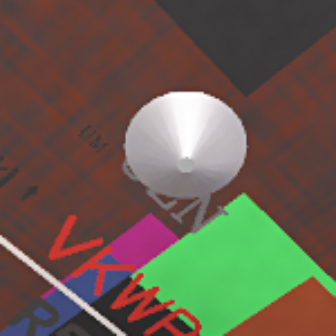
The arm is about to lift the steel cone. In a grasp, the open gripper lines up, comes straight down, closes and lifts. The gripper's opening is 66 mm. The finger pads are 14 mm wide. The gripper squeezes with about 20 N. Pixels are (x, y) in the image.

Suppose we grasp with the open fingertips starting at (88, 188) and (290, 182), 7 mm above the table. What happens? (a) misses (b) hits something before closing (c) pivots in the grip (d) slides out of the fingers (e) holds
d
